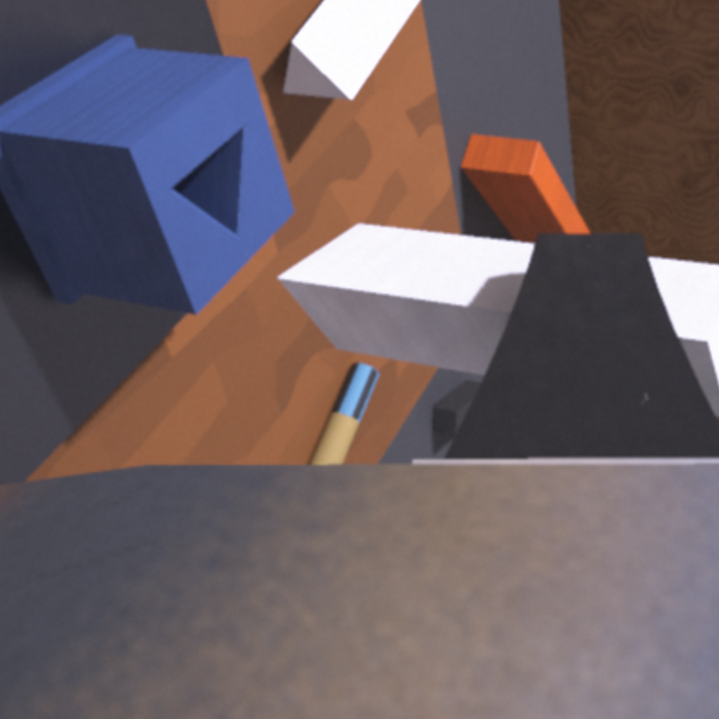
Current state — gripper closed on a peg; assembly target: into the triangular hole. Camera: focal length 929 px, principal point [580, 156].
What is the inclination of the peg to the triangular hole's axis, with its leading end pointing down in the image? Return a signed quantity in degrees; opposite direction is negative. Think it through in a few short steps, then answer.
Leading end at [326, 283]
50 mm back along its center line: [578, 320]
If it were straight, that would be at [584, 327]
The difference has a component of 7.1 px up in the image
At about 6.15 px/mm, that's 7.1 / 6.15 = 1.2 mm
Its back end leans asin(1.2 / 50) = 1° that way, so its leading end points down in the image
Answer: 1
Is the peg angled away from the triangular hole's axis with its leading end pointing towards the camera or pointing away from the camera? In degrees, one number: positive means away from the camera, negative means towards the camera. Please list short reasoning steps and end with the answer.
If it were straight, the peg would be seen about 58° from end-on
It's seen about 54° from end-on
Its back end leans 58 - 54 = 4° towards the camera, so its leading end points away from the camera
Answer: 4
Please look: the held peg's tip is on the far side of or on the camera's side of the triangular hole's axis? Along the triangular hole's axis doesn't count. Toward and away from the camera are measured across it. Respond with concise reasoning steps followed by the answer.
Leading end at [326, 283], triangular hole at [222, 184]
Gap along the axis ≈ 39.4 mm
Pushed straight in, it lands at [152, 253]
Its miss has a component of 54.7 px towards the camera
Scale that way ≈ 3.36 px/mm
Offset = 54.7 / 3.36 = 16.3 mm
Answer: Camera's side
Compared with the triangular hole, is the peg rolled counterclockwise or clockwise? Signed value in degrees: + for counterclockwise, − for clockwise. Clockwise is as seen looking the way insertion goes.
-13
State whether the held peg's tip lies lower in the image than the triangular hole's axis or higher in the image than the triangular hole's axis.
Lower
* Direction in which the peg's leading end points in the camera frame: [-0.93, -0.07, 0.37]
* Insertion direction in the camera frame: [-0.95, -0.10, 0.30]
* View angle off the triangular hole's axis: 52 deg
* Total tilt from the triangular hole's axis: 5 deg
